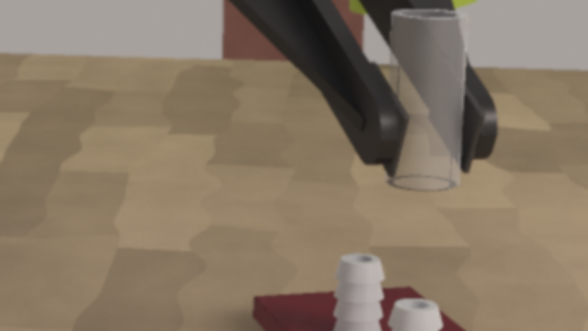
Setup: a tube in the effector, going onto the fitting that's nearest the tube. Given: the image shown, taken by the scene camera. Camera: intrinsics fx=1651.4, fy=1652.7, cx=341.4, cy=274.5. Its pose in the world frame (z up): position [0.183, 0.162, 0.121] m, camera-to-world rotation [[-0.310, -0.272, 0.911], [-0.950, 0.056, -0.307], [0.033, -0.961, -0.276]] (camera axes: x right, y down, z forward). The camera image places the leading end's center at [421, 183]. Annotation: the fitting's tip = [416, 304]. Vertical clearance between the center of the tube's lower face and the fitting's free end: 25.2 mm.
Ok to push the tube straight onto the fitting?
Yes. It's lined up and straight, so slide it straight on.
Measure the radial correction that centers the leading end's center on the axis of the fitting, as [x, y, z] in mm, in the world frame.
[0.0, 0.0, 0.0]
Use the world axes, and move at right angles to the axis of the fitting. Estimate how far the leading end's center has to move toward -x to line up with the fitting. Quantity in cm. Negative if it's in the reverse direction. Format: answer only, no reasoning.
0.0
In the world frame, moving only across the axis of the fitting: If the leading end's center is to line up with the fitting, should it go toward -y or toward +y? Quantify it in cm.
0.0 cm
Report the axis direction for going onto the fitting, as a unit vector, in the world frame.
[0.00, 0.00, -1.00]
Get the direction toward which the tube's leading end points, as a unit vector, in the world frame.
[0.00, 0.00, -1.00]
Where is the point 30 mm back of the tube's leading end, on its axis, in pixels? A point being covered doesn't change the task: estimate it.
[429, 31]
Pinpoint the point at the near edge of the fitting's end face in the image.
[415, 311]
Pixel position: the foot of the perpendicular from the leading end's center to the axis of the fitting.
[421, 183]
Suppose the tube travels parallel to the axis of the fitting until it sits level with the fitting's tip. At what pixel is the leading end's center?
[416, 304]
